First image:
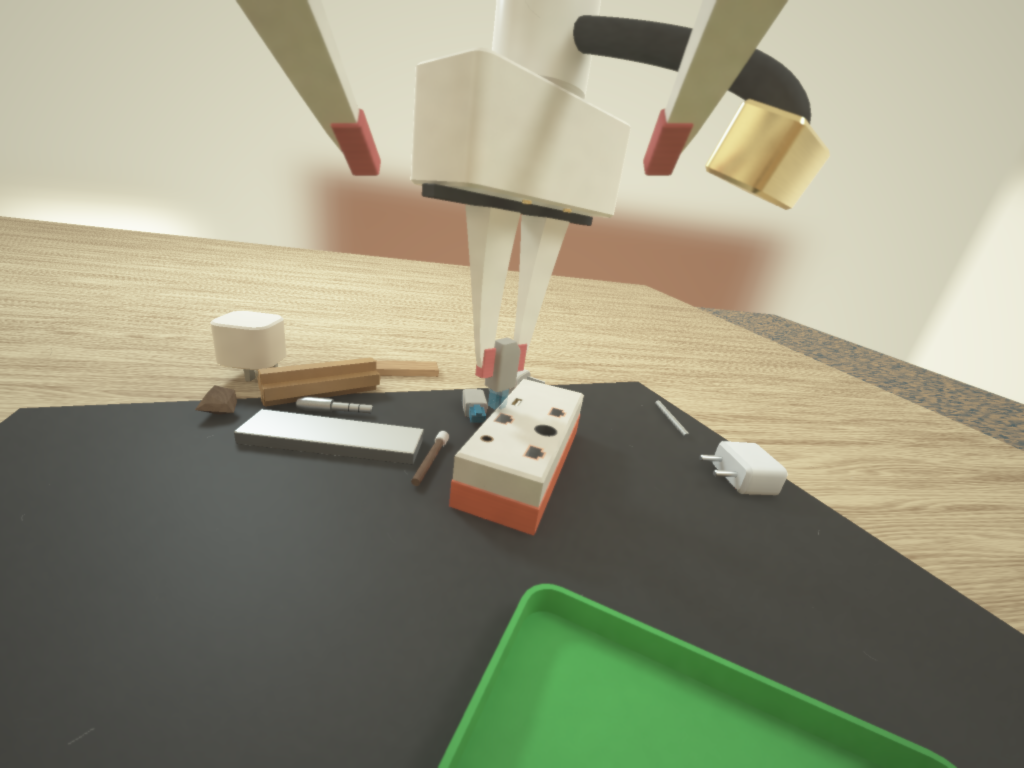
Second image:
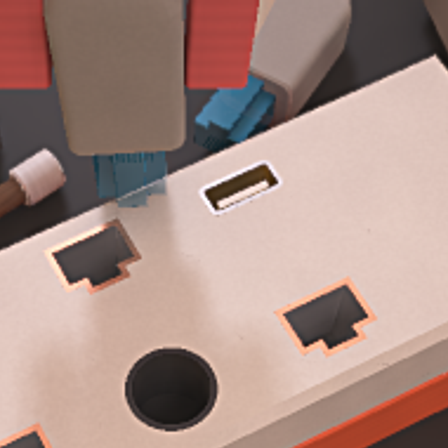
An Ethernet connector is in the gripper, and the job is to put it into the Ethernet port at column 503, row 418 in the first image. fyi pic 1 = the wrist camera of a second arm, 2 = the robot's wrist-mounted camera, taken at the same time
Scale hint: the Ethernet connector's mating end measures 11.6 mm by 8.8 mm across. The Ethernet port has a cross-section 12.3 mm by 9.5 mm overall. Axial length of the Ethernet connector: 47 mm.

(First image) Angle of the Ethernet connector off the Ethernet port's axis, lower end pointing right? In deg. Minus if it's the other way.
0

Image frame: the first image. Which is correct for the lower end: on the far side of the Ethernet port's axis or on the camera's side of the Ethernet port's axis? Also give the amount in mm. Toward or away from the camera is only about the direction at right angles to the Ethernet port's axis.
14 mm to the far side

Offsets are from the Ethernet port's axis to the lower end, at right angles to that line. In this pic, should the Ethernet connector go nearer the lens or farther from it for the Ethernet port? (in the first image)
Nearer

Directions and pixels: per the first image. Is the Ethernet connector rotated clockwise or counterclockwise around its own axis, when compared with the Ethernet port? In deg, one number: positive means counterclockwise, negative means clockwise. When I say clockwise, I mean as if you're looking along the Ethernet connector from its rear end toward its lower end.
-27

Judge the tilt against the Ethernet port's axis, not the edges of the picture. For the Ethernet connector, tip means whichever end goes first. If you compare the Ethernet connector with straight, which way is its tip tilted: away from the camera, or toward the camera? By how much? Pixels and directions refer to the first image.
Away from the camera, 3 degrees

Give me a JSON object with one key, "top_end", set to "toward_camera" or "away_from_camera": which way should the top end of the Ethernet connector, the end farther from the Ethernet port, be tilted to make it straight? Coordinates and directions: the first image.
{"top_end": "away_from_camera"}

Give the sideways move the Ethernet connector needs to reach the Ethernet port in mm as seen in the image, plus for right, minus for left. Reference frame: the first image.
+5 mm

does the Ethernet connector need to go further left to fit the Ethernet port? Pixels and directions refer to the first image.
no
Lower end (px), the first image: (497, 405)
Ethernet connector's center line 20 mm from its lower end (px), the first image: (500, 379)
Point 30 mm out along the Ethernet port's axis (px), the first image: (509, 376)
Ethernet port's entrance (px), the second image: (92, 254)
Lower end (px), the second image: (132, 180)
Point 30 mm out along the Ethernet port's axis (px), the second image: (79, 126)
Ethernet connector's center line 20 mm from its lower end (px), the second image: (124, 96)
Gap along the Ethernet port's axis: 2 mm
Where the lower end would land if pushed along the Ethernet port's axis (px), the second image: (132, 187)
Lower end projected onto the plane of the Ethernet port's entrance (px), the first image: (497, 407)

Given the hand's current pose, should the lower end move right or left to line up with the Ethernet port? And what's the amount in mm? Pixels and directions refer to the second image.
8 mm left
